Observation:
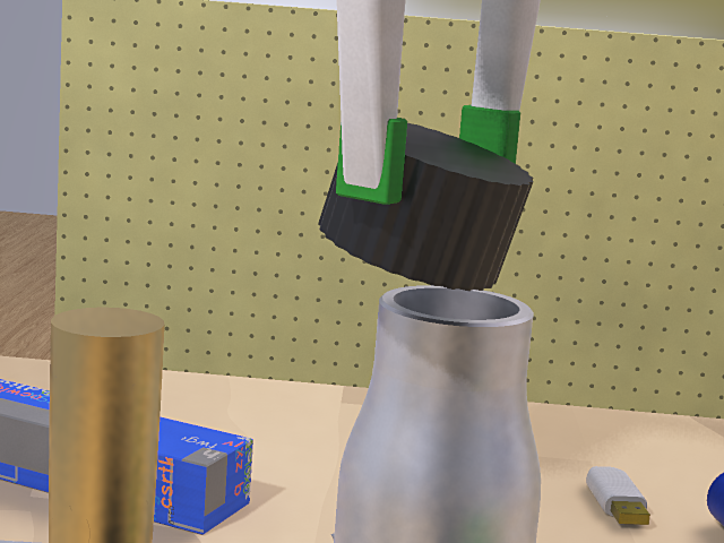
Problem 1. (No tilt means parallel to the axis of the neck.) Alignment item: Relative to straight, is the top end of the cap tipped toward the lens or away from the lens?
The top end is tipped 3.8° toward the lens.
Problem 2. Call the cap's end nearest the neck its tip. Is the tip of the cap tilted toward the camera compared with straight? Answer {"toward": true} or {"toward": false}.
{"toward": false}
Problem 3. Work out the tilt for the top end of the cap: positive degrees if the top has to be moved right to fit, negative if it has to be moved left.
-13.7°
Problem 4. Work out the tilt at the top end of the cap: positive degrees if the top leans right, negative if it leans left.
+13.7°
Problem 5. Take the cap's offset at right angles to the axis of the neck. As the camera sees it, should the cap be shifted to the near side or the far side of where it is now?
the far side
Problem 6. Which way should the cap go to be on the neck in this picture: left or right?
right
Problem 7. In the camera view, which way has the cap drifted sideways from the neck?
To the left
